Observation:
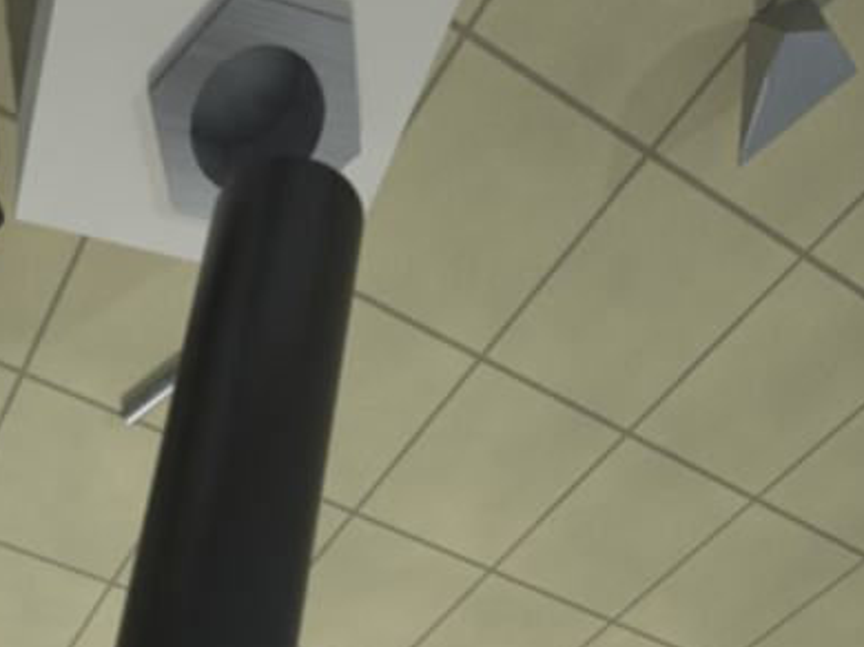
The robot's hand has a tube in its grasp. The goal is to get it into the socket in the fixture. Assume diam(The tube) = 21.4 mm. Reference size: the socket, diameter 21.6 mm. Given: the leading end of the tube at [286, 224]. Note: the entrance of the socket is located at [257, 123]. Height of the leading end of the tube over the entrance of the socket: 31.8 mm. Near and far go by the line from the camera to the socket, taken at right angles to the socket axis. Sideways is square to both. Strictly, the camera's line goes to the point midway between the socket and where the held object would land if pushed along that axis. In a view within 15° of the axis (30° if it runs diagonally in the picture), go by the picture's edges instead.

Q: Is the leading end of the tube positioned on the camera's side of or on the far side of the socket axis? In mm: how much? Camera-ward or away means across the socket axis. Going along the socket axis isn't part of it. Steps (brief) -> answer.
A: Tip at [286, 224], socket at [257, 123]
Gap along the axis ≈ 31.8 mm
Pushed straight in, it lands at [254, 141]
Its miss has a component of 13.5 px away from the camera
Scale that way ≈ 6.4 px/mm
Offset = 13.5 / 6.4 = 2.1 mm
=> far side, 2.1 mm

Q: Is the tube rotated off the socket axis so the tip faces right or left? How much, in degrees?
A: right, 22°

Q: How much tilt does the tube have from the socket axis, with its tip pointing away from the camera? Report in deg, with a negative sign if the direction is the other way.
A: -11

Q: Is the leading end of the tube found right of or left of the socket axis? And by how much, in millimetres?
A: left, 1.3 mm
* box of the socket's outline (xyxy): [190, 44, 325, 195]
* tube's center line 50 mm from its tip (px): [230, 521]
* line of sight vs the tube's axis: 42°
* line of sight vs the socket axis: 20°
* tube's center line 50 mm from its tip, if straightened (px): [361, 417]
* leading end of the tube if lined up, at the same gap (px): [290, 205]
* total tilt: 25°
